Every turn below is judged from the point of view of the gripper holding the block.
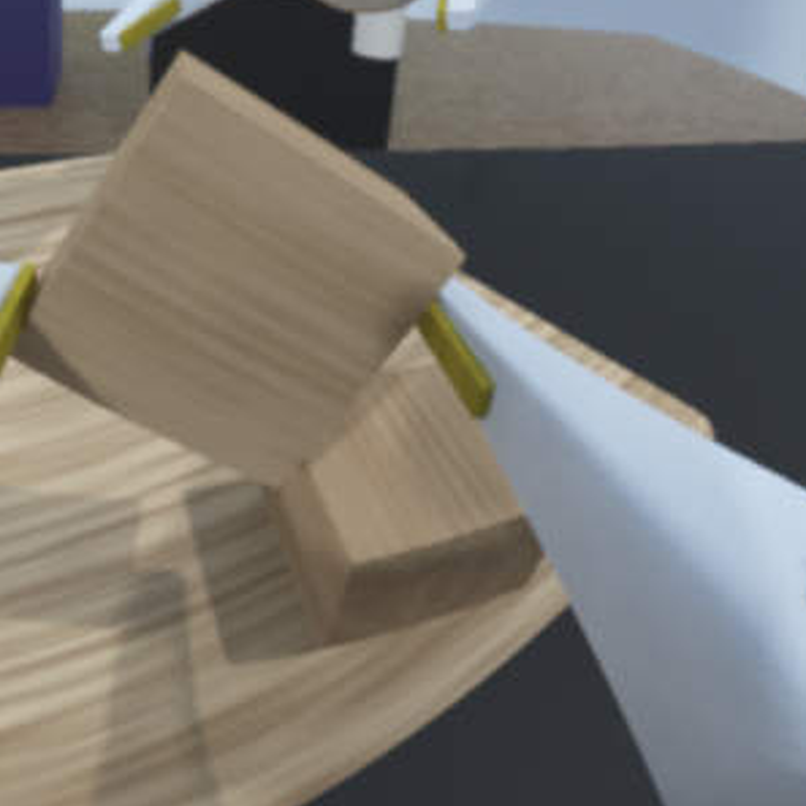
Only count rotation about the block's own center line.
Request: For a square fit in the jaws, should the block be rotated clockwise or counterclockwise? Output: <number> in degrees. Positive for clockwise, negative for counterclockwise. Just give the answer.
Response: -31
